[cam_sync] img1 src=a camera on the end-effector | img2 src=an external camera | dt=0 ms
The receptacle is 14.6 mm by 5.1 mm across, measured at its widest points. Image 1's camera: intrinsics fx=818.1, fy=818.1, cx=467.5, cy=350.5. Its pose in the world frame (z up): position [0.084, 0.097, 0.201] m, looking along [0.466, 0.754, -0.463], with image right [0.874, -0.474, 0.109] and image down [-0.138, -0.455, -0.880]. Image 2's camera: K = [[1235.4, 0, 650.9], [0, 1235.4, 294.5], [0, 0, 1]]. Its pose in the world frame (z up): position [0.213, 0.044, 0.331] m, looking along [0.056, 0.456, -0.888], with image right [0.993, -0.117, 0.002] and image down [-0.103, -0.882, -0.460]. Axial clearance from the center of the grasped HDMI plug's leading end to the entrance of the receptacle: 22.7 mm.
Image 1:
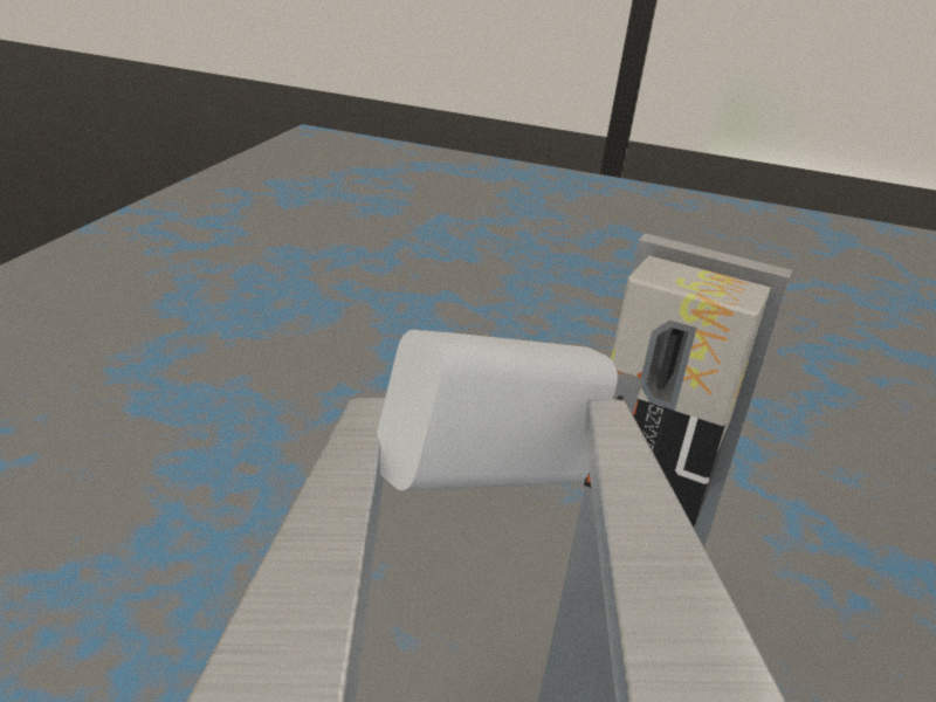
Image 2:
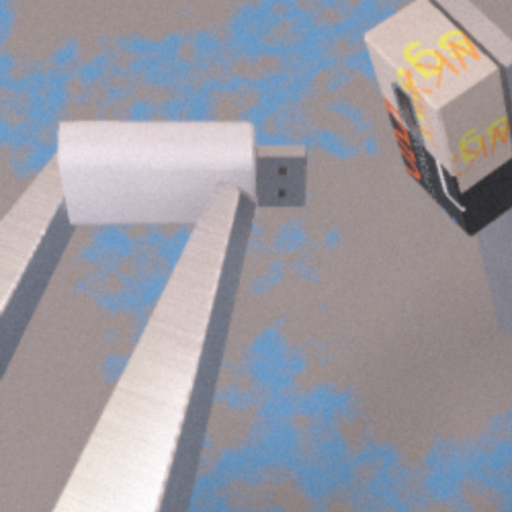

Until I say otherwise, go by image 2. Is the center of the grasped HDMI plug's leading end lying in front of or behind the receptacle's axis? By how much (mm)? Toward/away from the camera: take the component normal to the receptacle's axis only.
0.8 mm behind

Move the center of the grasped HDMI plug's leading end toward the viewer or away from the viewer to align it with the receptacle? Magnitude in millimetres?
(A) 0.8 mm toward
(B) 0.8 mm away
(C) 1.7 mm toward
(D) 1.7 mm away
A

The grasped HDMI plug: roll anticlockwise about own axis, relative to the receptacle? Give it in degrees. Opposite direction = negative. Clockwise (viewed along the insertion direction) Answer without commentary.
4

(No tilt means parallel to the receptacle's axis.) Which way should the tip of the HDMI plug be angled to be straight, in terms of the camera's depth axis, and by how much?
Away from the camera, 5°

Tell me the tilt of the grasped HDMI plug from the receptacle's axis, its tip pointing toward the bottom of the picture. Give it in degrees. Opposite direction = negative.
34

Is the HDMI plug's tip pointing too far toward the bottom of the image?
Yes

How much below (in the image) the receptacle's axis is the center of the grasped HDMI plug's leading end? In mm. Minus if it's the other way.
-1.3
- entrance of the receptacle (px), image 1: (665, 363)
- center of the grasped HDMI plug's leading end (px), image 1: (620, 416)
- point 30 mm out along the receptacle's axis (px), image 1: (616, 441)
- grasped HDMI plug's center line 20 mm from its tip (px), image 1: (528, 413)
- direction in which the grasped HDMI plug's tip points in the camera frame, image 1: [0.78, 0.07, 0.62]
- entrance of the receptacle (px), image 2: (407, 112)
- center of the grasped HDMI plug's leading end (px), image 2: (305, 173)
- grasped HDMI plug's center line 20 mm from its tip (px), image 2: (192, 173)
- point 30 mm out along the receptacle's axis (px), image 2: (277, 200)
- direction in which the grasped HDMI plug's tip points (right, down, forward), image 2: [0.95, -0.04, 0.32]
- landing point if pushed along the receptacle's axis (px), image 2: (402, 107)
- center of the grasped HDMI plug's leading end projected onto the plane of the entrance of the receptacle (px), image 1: (657, 361)

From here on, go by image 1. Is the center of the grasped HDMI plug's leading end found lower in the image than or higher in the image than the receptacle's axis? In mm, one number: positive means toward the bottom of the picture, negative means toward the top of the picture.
-0.2

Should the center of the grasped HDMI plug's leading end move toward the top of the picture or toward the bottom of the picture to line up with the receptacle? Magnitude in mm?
0.2 mm down
